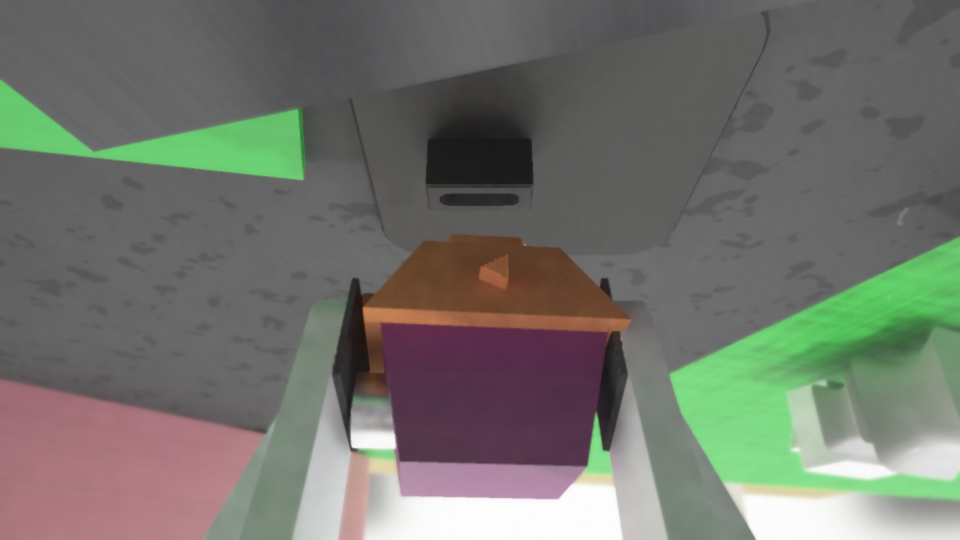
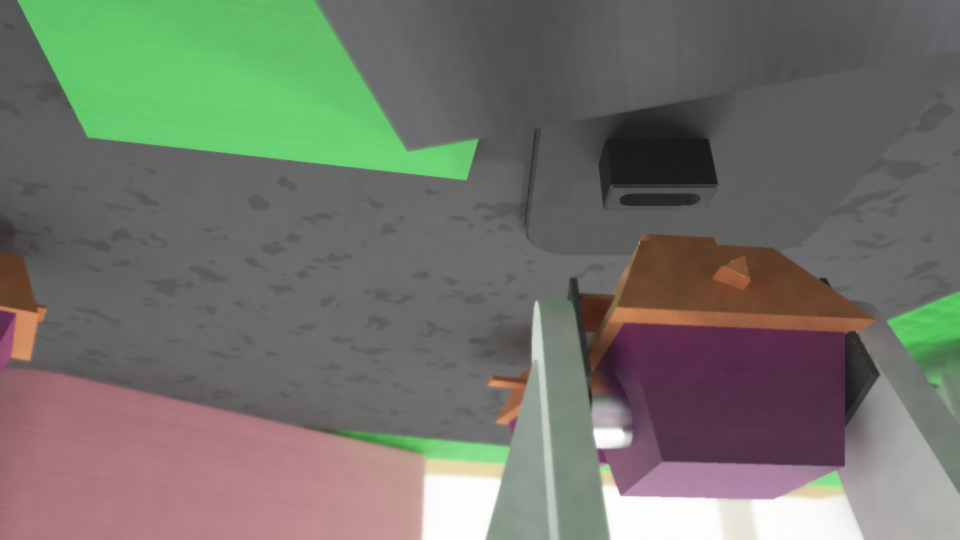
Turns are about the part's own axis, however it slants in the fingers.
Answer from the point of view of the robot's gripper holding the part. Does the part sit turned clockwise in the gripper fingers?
yes
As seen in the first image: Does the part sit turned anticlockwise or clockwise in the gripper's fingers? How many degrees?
clockwise, 5°
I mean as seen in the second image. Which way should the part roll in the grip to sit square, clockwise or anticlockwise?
anticlockwise
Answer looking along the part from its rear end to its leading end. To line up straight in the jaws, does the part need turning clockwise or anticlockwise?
anticlockwise
